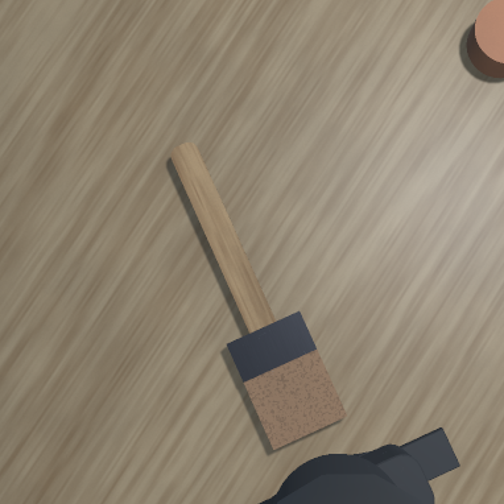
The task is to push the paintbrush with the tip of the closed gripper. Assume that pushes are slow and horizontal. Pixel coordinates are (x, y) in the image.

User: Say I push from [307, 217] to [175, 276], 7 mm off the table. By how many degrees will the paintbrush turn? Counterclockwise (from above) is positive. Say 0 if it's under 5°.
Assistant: 30
